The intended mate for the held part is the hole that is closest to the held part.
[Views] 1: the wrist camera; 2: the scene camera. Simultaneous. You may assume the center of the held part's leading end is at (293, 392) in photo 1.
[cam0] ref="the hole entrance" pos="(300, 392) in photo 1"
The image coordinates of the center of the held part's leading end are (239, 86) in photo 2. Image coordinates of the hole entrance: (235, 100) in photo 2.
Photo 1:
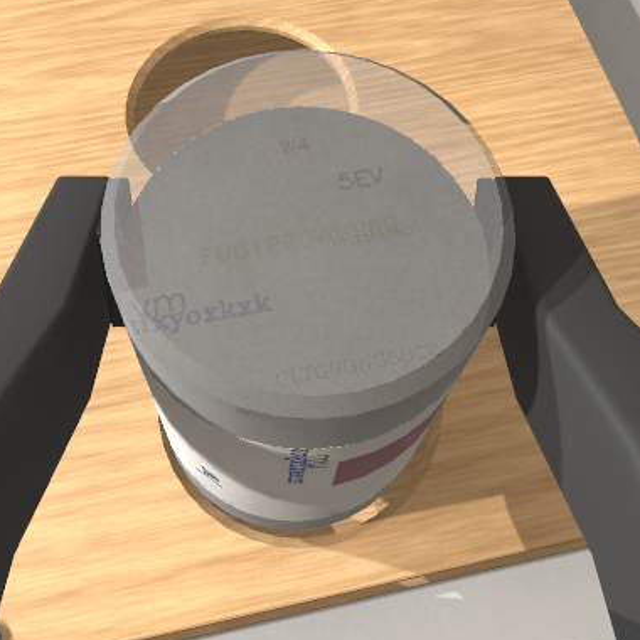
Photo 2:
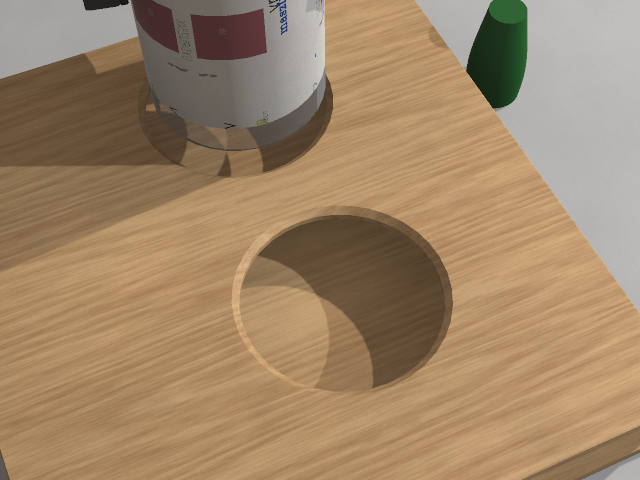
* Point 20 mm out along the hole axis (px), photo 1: (301, 362)
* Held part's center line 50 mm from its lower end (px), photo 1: (301, 298)
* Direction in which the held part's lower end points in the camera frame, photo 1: [-0.04, 0.54, 0.84]
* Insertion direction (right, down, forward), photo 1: [-0.01, 0.54, 0.84]
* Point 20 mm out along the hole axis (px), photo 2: (232, 55)
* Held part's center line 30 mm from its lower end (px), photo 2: (230, 16)
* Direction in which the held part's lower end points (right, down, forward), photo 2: [0.02, 0.56, 0.83]
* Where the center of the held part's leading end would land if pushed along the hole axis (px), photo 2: (239, 96)
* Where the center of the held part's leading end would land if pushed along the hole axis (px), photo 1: (293, 399)

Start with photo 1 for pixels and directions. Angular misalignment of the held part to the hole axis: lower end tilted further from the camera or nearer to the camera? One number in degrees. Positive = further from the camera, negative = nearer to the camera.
0.0

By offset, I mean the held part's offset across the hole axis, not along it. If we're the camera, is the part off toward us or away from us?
toward us

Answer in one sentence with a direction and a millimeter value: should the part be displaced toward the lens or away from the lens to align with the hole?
It should be displaced 1.4 mm away from the lens.

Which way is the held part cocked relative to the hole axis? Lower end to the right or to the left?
Left

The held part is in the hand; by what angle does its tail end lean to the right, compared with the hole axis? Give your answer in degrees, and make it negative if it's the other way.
+1.7
